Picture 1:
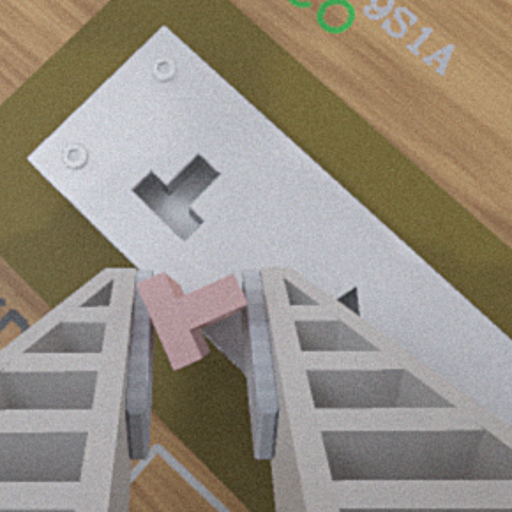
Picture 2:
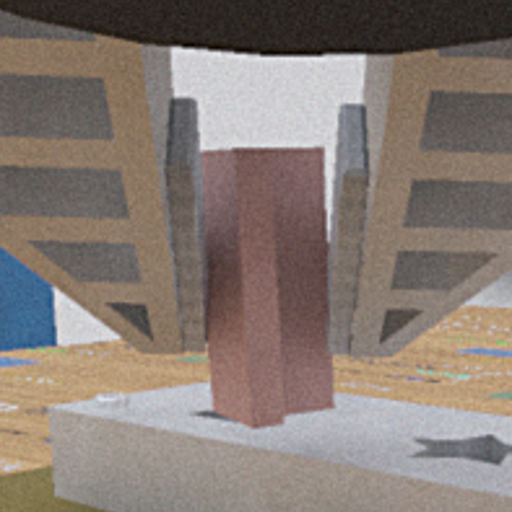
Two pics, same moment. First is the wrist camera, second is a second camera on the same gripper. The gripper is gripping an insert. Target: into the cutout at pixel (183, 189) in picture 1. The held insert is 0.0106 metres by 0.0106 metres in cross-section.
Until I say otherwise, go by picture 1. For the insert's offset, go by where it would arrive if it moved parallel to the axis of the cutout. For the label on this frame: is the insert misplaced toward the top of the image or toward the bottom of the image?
Bottom
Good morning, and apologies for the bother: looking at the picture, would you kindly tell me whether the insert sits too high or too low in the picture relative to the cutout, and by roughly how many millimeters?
Too low, by 19.5 mm
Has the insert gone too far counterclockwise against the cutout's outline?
No
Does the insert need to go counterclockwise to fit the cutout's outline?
Yes
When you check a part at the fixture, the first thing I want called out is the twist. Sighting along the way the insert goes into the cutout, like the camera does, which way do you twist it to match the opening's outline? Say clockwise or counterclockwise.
counterclockwise
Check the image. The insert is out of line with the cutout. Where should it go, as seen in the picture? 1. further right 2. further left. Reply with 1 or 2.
2
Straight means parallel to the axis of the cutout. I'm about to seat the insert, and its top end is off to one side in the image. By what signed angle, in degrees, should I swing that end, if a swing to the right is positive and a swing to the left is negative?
2°
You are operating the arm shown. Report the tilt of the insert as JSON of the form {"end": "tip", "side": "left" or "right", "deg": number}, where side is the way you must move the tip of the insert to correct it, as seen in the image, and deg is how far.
{"end": "tip", "side": "left", "deg": 2}
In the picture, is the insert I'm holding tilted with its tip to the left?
No
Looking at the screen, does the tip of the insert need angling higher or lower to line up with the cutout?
Lower
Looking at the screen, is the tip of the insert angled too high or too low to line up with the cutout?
Too high
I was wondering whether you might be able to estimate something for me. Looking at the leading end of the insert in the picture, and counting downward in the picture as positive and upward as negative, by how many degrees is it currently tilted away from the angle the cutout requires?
-2°
